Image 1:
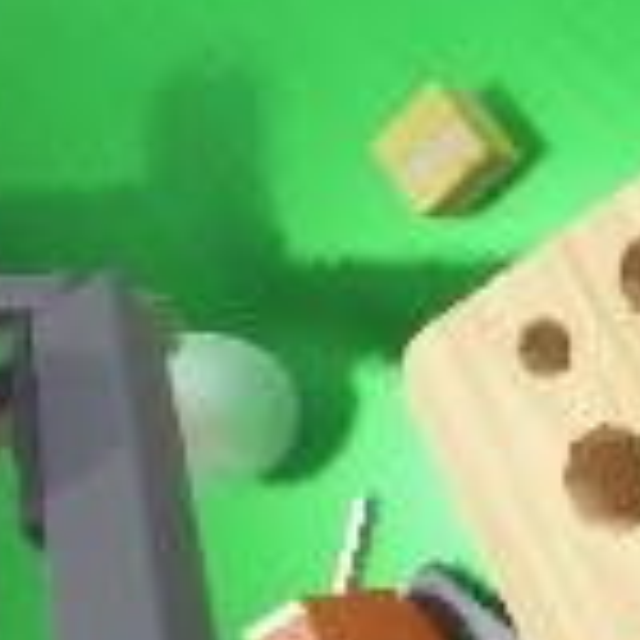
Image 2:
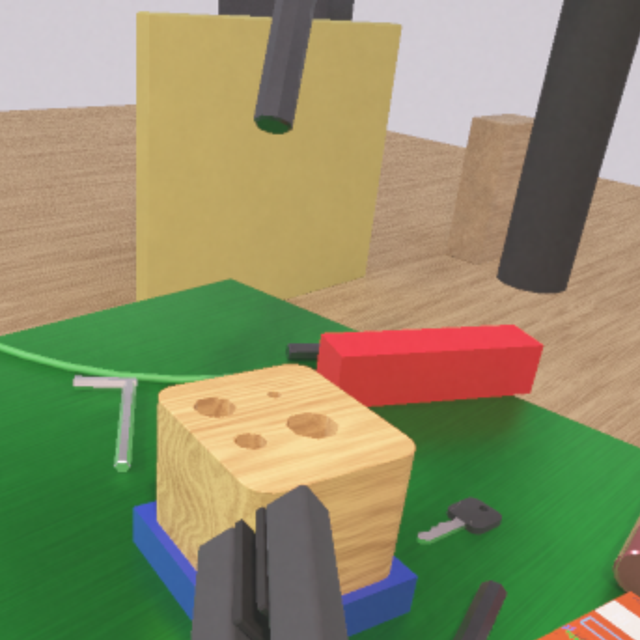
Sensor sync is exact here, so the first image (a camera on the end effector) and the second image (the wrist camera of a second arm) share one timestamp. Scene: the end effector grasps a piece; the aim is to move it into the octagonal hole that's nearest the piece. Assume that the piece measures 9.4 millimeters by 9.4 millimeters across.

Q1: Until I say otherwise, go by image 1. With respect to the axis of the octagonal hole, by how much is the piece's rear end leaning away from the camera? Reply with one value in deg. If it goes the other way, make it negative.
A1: -31
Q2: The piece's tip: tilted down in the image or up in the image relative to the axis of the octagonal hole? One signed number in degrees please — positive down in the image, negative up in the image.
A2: -7
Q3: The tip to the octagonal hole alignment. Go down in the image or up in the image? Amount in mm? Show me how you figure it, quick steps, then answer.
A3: Tip at (148, 327), octagonal hole at (543, 348)
Gap along the axis ≈ 90.6 mm
Pushed straight in, it lands at (549, 341)
Its miss has a component of 7.2 px up in the image
Scale that way ≈ 6.24 px/mm
Offset = 7.2 / 6.24 = 1.2 mm
Answer: down, 1.2 mm
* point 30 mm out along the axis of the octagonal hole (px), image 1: (431, 345)
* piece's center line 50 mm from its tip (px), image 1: (27, 381)
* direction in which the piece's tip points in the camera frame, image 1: [0.32, -0.03, 0.95]
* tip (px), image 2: (272, 127)
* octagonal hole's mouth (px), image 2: (251, 440)
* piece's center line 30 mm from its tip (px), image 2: (293, 11)
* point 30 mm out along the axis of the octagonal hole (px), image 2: (258, 350)
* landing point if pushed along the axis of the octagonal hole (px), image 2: (247, 438)
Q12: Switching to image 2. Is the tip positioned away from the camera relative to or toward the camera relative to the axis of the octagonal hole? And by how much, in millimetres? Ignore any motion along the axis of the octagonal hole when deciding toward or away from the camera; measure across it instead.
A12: away, 0.9 mm
